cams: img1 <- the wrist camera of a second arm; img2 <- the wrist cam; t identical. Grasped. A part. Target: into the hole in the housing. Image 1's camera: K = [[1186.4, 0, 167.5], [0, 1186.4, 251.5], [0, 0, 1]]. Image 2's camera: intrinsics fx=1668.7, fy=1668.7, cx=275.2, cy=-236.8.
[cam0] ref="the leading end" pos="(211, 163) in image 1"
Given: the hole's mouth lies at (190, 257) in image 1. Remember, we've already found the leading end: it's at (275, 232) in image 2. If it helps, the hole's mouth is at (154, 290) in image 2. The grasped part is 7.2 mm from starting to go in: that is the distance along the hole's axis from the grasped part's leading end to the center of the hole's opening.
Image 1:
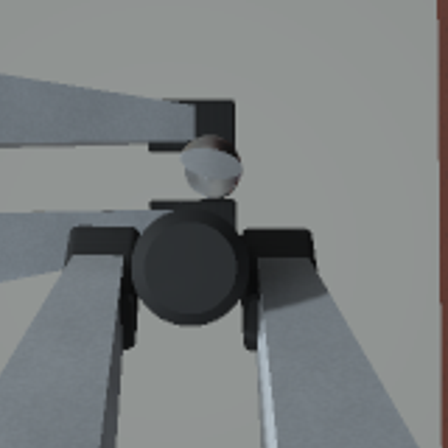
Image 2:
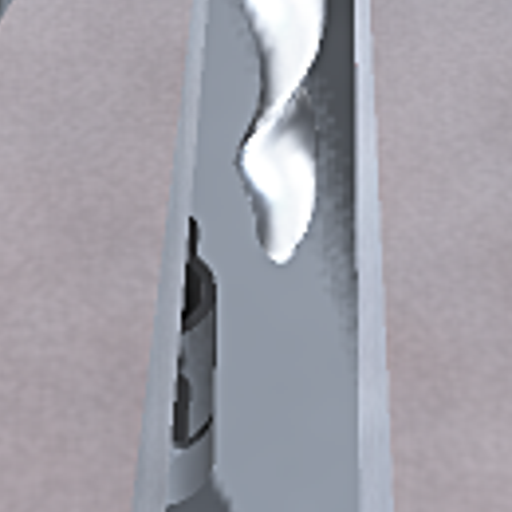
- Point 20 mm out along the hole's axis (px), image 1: (190, 252)
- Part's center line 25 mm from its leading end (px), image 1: (213, 168)
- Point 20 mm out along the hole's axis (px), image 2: (152, 175)
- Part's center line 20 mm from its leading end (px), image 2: (279, 110)
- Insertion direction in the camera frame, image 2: [-0.02, 0.86, 0.51]
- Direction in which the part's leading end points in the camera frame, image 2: [-0.02, 0.87, 0.49]
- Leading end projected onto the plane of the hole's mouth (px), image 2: (273, 272)
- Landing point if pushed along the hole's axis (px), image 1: (212, 161)

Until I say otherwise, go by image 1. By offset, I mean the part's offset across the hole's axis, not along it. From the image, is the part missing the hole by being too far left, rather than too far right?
No

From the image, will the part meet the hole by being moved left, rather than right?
Yes

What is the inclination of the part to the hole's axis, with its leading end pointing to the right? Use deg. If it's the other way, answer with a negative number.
-2

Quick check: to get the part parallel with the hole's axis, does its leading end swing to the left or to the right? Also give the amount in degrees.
2° right

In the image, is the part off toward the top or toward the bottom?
Top

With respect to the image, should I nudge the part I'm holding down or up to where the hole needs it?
down

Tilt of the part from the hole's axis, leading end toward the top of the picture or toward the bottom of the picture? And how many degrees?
0°
